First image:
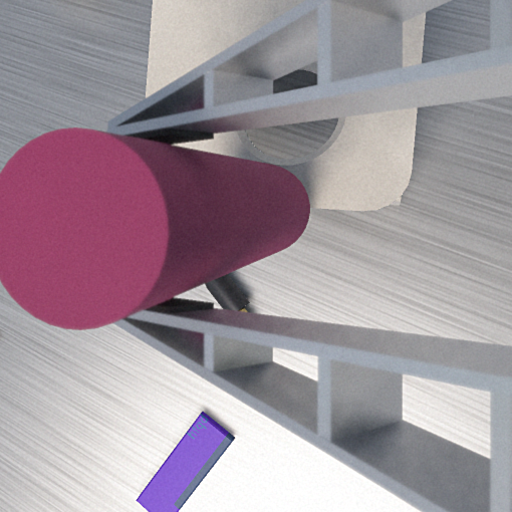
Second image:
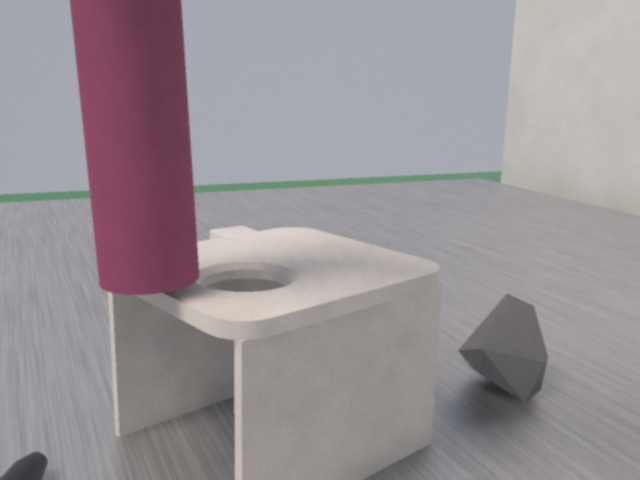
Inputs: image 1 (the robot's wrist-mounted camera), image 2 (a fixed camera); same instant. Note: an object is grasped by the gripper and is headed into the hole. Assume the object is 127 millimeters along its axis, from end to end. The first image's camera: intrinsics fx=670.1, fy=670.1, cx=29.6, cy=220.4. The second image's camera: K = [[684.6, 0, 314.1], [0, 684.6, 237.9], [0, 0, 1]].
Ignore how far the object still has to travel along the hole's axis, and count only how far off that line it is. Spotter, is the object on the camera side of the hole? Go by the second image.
Yes

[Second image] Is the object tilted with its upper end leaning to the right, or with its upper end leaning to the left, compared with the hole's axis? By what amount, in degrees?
left, 3°

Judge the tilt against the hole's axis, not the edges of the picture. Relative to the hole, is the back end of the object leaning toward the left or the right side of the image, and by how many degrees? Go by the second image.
Toward the left side, 3 degrees

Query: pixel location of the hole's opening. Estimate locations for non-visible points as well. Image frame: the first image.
(288, 112)

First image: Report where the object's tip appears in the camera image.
(261, 209)

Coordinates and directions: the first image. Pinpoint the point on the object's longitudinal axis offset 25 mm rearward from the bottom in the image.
(242, 211)

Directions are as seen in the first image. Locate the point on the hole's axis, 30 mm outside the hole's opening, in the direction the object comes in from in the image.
(272, 95)

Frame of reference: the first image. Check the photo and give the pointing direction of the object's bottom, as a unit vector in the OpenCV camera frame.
[0.50, -0.04, 0.87]

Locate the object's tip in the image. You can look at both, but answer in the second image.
(150, 279)

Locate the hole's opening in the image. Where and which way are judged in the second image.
(246, 275)

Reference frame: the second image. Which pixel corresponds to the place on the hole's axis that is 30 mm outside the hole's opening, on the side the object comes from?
(245, 177)

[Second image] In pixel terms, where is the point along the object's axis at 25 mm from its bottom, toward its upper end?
(142, 190)

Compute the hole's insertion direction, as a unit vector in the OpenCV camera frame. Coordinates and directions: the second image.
[-0.02, 0.97, 0.24]

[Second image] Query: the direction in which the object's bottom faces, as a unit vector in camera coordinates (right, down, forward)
[0.02, 0.97, 0.24]

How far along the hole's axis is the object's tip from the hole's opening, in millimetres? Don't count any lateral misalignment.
3 mm

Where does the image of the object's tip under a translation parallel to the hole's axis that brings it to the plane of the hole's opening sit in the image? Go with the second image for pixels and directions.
(150, 290)

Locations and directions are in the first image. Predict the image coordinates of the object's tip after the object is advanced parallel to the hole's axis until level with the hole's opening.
(263, 209)

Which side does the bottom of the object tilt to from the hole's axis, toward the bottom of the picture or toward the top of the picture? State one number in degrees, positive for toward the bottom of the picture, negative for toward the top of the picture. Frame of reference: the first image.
-2

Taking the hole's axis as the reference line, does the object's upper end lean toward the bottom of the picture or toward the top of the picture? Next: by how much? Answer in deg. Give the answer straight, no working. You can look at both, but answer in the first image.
down, 2°
